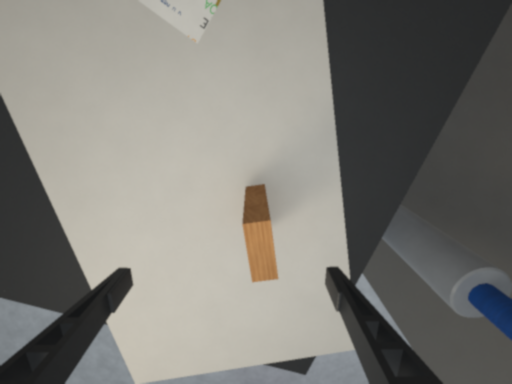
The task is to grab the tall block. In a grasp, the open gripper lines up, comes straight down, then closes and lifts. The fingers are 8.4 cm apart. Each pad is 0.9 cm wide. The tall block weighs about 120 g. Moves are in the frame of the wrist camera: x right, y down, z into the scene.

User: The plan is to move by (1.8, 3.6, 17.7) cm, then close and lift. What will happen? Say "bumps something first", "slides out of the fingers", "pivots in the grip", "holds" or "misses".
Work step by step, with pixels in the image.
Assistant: Open fingertips: (223, 257) and (299, 257)
Their height above the table: 8.2 cm
Way in: clear.
The fingers overlap it by 3.7 cm from their tips.
Width at the pads: 2.6 cm
Once gripped, the pads press on it head-on.
Weight: about 120 g
Center of mass: (259, 225), 3.0 cm horizontally from the middle of where it's gripped
The pads can hold that.
Answer: holds

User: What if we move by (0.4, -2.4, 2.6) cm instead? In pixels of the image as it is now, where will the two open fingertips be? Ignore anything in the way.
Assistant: (162, 216) and (319, 215)

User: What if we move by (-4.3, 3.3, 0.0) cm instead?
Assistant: (34, 351) and (228, 349)

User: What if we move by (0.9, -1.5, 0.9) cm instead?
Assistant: (160, 238) and (339, 238)

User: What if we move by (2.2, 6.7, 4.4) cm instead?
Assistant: (202, 364) and (342, 363)

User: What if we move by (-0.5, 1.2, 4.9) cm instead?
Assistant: (161, 270) and (296, 270)

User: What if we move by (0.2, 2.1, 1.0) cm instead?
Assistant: (145, 313) and (323, 312)

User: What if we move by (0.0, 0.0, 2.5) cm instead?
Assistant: (154, 261) and (313, 260)
